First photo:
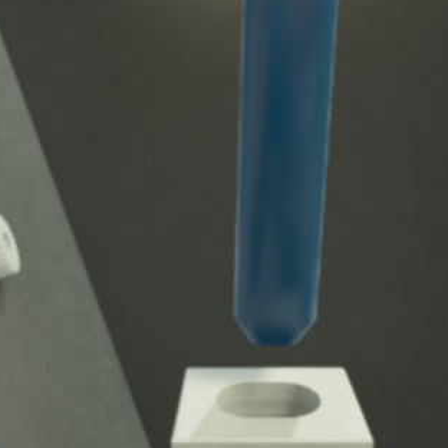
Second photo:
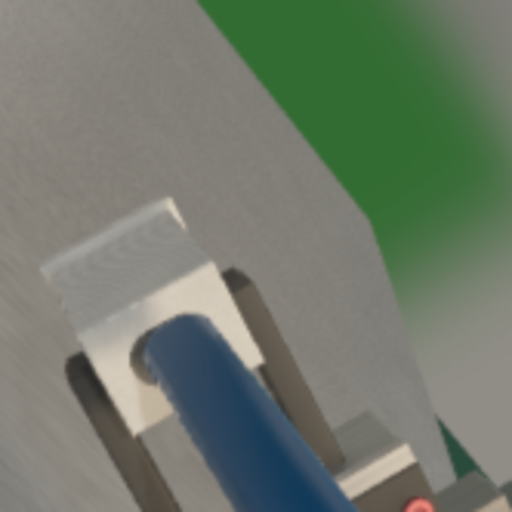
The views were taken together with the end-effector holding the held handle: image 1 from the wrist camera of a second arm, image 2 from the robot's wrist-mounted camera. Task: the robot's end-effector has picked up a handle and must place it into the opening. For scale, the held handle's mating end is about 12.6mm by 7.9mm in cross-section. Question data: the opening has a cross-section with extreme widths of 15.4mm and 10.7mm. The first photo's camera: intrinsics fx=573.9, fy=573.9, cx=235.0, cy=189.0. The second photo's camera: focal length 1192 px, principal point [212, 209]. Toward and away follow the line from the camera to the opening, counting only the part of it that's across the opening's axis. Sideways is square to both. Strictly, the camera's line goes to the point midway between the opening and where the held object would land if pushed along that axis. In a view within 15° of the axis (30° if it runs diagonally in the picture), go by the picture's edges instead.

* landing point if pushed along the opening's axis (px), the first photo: [273, 380]

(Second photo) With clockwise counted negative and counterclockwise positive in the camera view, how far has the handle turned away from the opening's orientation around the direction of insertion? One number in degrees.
+4°

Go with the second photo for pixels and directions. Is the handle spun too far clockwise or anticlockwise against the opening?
anticlockwise
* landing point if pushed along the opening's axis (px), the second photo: [163, 319]

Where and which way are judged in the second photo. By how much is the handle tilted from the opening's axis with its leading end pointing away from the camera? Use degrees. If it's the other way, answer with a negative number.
-7

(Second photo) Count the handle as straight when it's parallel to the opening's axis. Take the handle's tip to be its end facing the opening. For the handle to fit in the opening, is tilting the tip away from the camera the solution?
Yes
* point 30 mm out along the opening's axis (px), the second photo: [216, 423]
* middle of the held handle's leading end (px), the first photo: [273, 338]
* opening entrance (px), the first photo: [268, 398]
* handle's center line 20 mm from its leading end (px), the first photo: [279, 214]

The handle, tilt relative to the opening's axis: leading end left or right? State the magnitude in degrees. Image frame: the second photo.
2° left

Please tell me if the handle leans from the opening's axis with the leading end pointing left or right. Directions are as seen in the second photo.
left

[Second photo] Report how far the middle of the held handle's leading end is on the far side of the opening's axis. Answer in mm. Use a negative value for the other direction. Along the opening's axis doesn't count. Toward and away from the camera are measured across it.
-6

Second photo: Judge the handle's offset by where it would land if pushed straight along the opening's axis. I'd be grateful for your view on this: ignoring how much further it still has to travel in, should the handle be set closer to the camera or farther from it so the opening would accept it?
farther
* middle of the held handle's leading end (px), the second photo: [172, 333]
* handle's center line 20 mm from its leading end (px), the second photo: [211, 390]
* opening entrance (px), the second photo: [172, 350]
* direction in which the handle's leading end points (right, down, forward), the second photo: [-0.32, -0.33, 0.89]
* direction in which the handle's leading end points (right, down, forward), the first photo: [-0.03, 0.97, 0.25]
